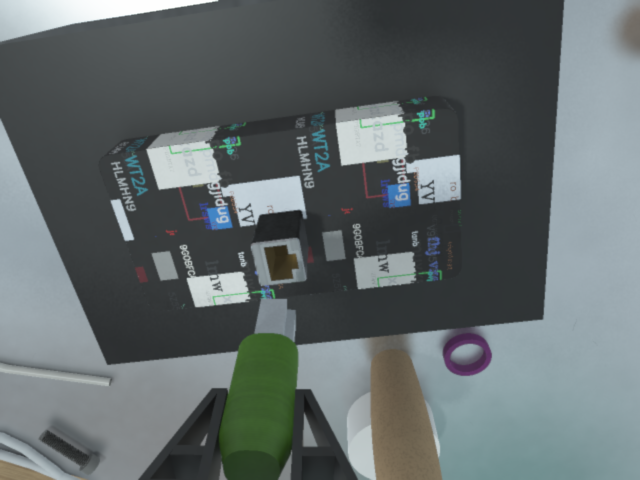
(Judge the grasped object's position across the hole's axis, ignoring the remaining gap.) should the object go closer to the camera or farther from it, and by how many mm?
closer to the camera, 1.9 mm
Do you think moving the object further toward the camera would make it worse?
No
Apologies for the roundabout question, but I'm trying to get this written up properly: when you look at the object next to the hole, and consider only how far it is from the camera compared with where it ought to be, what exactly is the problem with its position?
It's too far from the camera
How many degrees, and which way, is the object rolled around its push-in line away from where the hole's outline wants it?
9° clockwise.
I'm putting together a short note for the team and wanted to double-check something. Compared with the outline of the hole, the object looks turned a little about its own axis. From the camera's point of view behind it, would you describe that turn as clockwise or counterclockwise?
Clockwise
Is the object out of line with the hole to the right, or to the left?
right
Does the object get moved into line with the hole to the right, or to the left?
left
